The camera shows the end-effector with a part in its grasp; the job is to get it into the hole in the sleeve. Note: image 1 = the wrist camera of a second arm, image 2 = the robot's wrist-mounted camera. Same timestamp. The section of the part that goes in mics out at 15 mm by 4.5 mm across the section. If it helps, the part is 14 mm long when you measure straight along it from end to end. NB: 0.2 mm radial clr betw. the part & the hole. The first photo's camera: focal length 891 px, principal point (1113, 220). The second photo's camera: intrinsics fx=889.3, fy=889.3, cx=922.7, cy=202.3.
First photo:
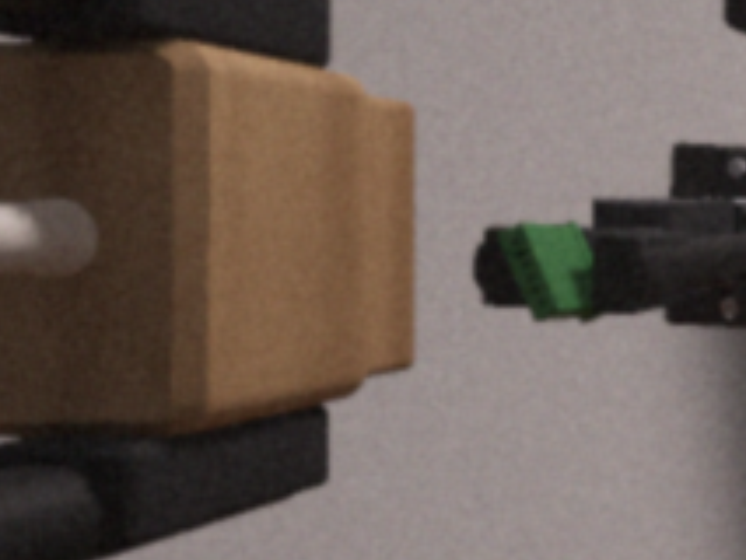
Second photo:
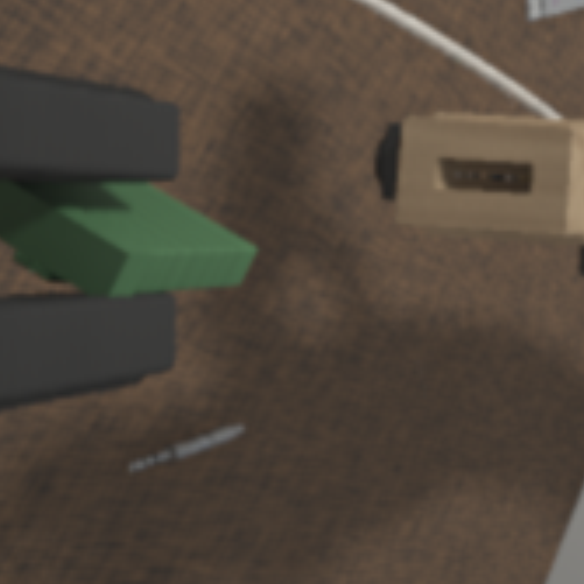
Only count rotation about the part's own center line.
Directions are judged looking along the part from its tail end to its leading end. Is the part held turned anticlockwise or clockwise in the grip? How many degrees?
clockwise, 28.4°
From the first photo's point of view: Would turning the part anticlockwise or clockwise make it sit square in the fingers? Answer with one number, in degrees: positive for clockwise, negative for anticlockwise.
28.4
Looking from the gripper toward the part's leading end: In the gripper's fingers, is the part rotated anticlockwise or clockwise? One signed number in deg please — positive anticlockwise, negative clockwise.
-28.4
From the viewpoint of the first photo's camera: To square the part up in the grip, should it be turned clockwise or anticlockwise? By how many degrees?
clockwise, 28.4°
